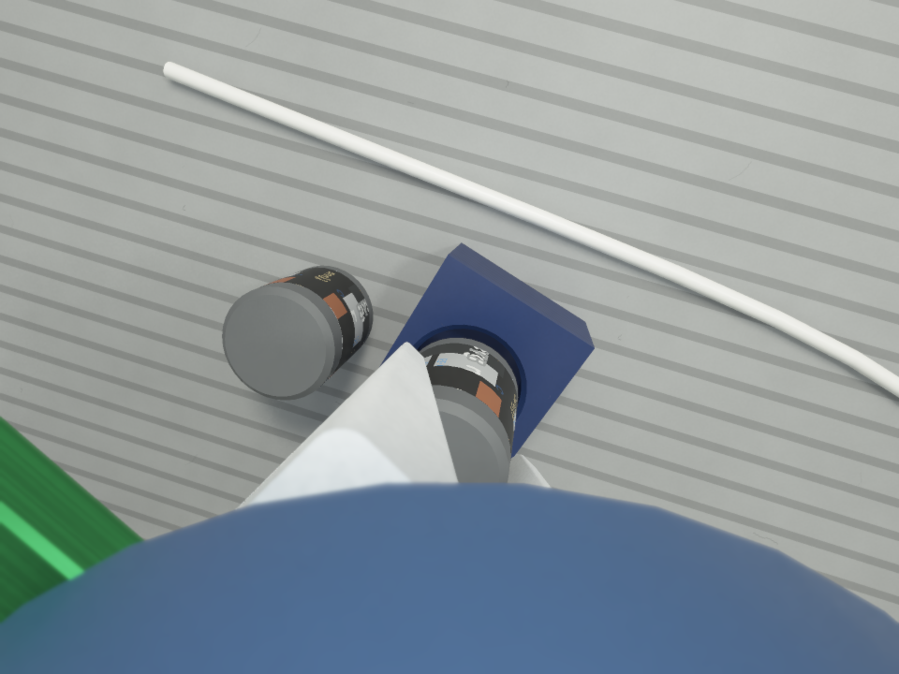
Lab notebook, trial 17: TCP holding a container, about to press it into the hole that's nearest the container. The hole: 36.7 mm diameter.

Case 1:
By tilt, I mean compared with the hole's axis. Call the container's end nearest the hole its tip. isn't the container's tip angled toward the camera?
yes
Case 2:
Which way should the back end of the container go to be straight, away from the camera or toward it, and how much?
Toward the camera, 4 degrees.
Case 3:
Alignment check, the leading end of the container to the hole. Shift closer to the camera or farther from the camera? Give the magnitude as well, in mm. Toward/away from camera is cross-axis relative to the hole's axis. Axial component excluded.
0.3 mm closer
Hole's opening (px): (462, 386)
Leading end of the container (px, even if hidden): (460, 390)
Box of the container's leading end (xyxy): [411, 342, 511, 435]
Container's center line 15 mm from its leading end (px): (453, 411)
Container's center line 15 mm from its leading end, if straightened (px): (454, 408)
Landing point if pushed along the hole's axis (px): (461, 387)
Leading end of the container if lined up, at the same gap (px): (461, 389)
